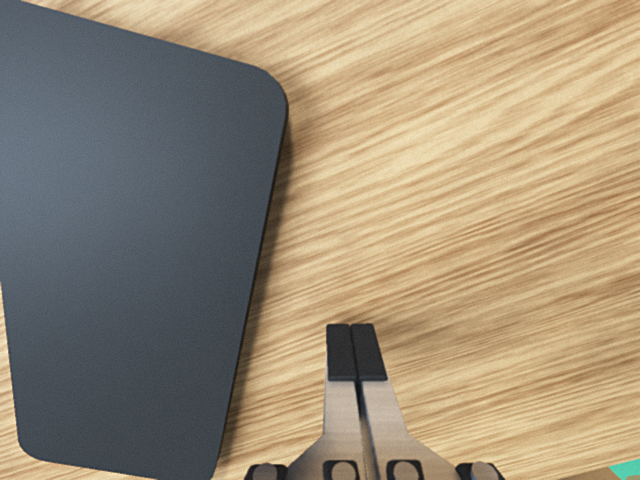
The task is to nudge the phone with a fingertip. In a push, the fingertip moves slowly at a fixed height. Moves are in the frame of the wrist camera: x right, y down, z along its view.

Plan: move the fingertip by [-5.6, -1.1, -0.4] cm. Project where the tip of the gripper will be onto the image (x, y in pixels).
[187, 315]

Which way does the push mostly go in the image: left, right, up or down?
left

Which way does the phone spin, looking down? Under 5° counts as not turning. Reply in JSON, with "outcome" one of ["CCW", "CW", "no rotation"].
{"outcome": "no rotation"}

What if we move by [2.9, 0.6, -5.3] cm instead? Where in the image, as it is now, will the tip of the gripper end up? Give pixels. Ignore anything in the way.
[530, 470]

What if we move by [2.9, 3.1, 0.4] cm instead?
[426, 423]
